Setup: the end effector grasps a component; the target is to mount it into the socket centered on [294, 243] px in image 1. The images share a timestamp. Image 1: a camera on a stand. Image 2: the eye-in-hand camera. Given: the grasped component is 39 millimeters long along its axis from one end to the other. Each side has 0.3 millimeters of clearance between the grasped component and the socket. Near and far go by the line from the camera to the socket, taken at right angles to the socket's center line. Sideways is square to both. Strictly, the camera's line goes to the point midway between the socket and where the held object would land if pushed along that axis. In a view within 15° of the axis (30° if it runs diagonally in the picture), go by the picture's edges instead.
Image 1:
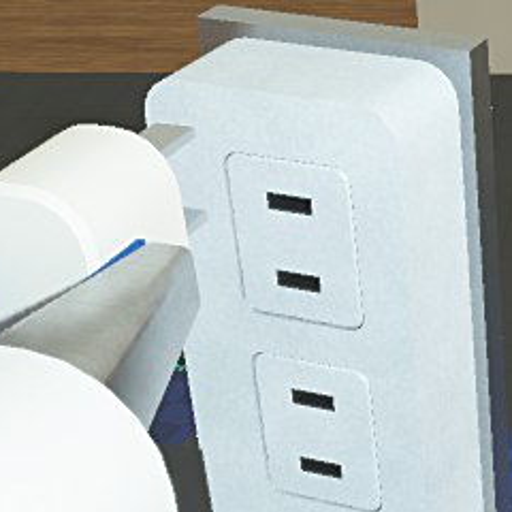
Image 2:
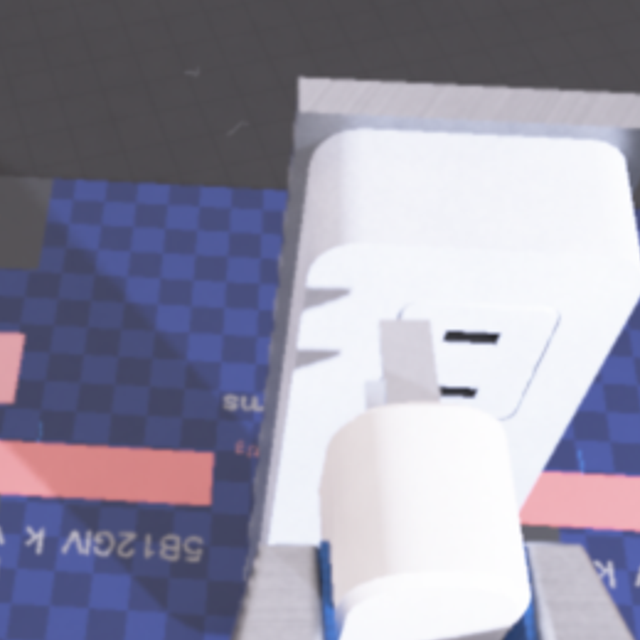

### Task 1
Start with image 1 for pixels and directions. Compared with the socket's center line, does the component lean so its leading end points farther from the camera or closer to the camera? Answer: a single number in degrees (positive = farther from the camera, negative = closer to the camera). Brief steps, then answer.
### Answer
Leading end at x=183, y=170
30 mm back along its center line: x=68, y=257
If it were straight, that would be at x=56, y=254
The difference has a component of 7.2 px closer to the camera
At about 5.34 px/mm, that's 7.2 / 5.34 = 1.3 mm
Its tail end leans asin(1.3 / 30) = 2° that way, so its leading end points farther from the camera
Answer: 2

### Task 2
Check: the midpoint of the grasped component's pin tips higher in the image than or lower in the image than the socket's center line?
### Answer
Higher

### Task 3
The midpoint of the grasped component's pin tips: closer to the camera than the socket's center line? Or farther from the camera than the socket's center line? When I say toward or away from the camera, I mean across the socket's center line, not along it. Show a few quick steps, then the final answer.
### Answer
Image 1: leading end at x=183, y=170, socket at x=294, y=243
Image 2: leading end at x=395, y=352, socket at x=460, y=365
Let g be the gap along the axis, d the offset away from image 1's camera, and s the offset downward in image 1
s ≈ -17.6 mm
In image 1 it looks 5.9 mm out along the axis: 0.65 g + 0.76 d + 0.04 s = 5.9
In image 2 it looks -8.0 mm across the axis (right is positive): -0.93 d + 0.38 s = -8.0
Solving: g = 8.5 mm, d = 1.4 mm
Answer: Farther

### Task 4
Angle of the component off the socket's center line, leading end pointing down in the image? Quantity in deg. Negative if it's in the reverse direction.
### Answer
-2
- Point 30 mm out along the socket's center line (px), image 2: x=473, y=555
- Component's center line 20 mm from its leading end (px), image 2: x=409, y=488
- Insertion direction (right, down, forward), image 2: [0.06, -0.89, 0.46]
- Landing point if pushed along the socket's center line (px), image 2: x=393, y=299
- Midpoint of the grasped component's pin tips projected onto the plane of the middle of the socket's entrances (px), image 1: x=215, y=149
